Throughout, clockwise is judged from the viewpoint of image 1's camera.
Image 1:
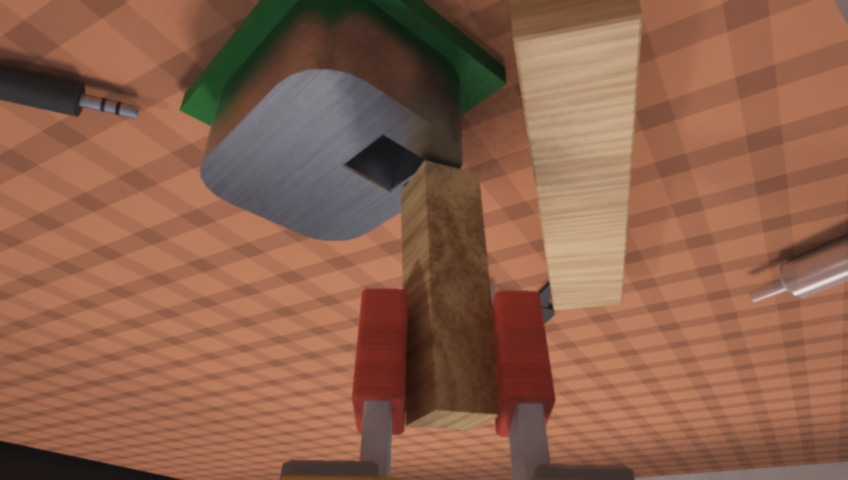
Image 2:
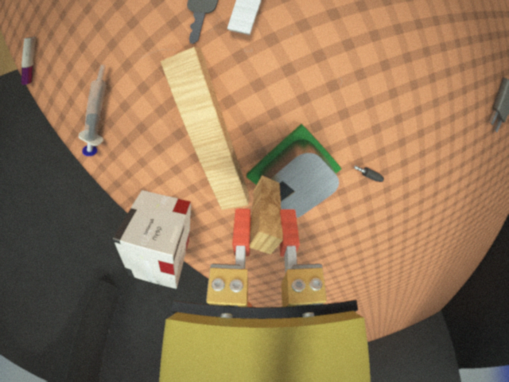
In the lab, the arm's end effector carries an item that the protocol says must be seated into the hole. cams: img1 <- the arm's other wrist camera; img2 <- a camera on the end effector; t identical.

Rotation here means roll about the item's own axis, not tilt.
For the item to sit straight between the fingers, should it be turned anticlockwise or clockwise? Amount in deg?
24° anticlockwise
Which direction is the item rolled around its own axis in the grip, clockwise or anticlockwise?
clockwise
